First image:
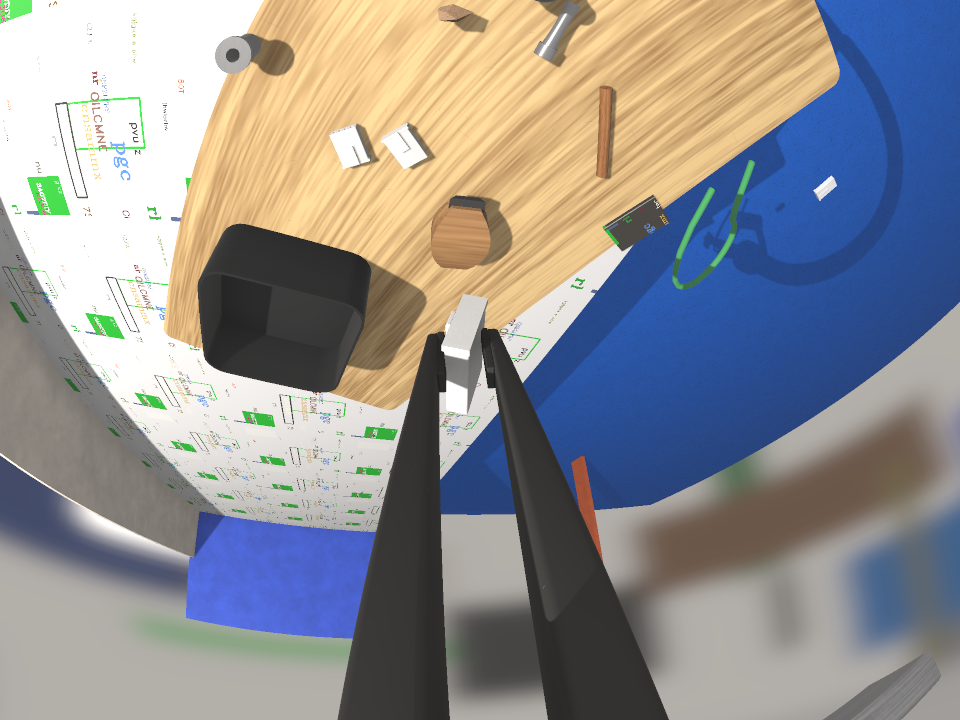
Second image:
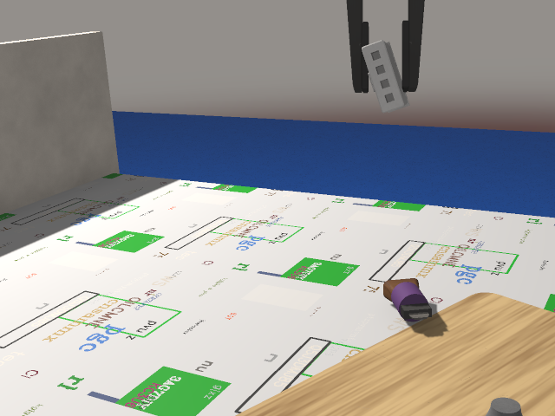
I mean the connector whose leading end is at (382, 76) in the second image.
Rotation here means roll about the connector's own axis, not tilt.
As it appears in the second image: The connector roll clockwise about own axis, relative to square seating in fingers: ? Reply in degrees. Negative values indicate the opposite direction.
-18
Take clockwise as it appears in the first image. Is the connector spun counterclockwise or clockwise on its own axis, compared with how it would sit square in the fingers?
Clockwise
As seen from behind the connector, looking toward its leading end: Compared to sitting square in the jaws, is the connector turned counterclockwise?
No
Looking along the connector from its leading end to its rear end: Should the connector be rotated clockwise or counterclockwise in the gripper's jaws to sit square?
Clockwise
